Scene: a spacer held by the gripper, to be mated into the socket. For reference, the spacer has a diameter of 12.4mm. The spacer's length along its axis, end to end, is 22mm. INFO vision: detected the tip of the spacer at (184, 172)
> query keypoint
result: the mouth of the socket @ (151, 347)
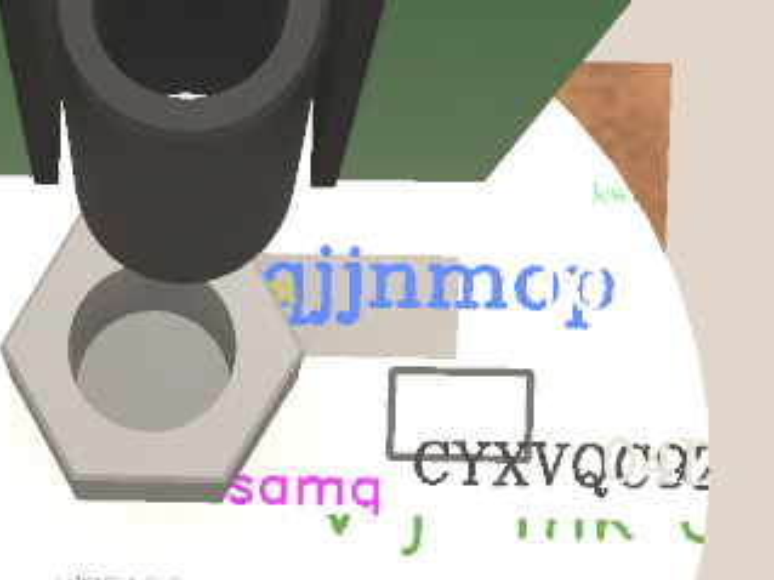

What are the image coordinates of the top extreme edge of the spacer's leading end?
(184, 61)
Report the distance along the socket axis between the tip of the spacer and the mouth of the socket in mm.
Unclear when looking along the axis: probably 26 to 42 mm. A side view would help.
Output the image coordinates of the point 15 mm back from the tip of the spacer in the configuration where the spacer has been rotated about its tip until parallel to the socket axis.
(187, 63)
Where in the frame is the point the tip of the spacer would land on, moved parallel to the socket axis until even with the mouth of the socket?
(180, 340)
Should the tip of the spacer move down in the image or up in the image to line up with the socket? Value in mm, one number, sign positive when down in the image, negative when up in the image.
0.5
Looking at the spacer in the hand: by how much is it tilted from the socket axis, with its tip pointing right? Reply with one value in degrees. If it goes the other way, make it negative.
0
